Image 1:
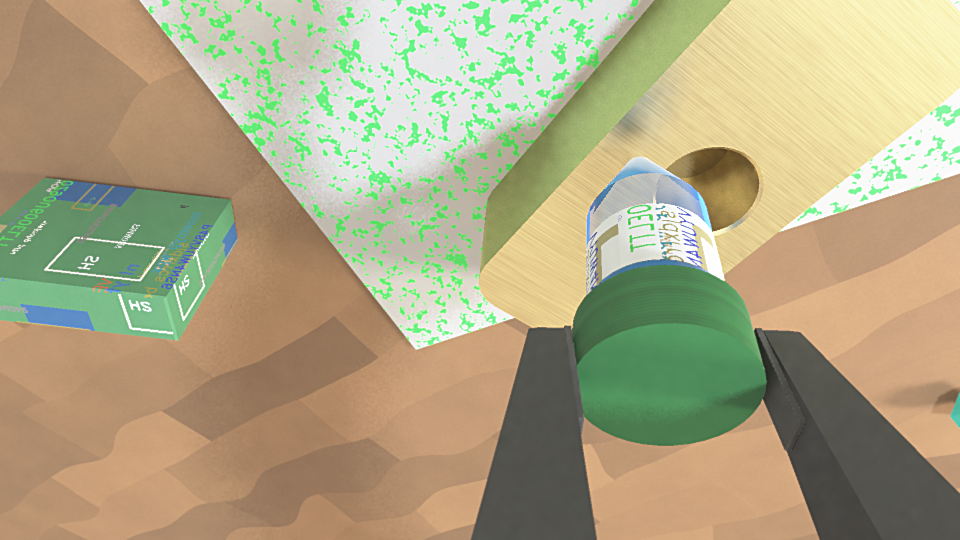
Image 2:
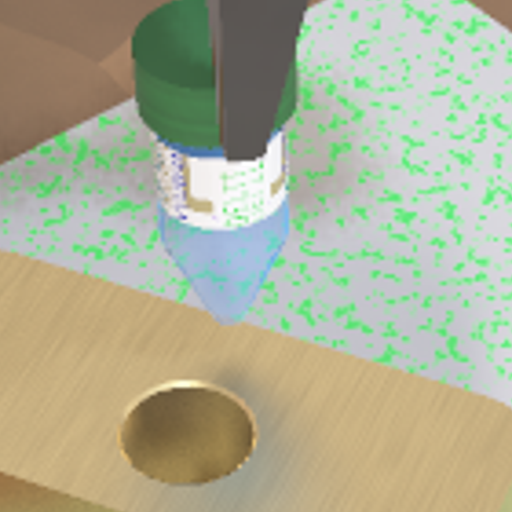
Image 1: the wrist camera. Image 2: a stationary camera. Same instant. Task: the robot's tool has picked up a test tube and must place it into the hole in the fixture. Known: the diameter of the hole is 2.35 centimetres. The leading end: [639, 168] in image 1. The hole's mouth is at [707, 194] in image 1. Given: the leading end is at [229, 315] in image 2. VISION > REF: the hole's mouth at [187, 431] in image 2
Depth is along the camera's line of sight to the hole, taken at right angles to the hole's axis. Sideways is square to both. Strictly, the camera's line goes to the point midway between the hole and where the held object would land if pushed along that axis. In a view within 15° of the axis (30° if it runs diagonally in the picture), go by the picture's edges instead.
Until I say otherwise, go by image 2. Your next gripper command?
Tilt the test tube's back end 3 degrees closer to the camera, pivoting on its leading end. Shift the test tube 7.9 mm left and 20.4 mm closer to the camera. Then push it straight in.
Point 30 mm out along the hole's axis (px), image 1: [738, 276]
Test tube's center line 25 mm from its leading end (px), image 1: [647, 238]
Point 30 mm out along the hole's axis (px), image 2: [183, 312]
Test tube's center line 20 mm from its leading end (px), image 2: [224, 230]
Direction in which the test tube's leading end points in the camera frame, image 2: [0.04, 0.73, 0.69]
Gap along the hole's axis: 8.5 mm
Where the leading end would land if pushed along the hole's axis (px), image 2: [229, 348]
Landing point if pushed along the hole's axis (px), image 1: [634, 148]
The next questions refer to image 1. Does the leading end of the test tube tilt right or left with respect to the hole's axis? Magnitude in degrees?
4 degrees right
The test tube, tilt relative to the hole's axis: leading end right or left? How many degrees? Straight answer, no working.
4 degrees right
